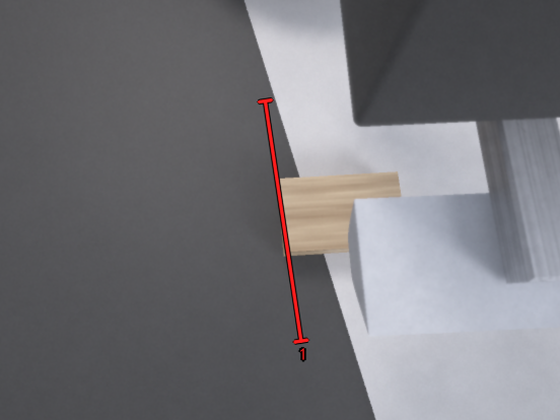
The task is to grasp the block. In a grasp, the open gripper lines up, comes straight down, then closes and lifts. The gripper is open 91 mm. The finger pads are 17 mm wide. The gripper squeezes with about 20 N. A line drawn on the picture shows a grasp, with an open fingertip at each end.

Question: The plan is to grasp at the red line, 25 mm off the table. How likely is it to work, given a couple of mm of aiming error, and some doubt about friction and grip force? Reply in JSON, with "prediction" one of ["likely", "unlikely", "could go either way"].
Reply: {"prediction": "unlikely"}
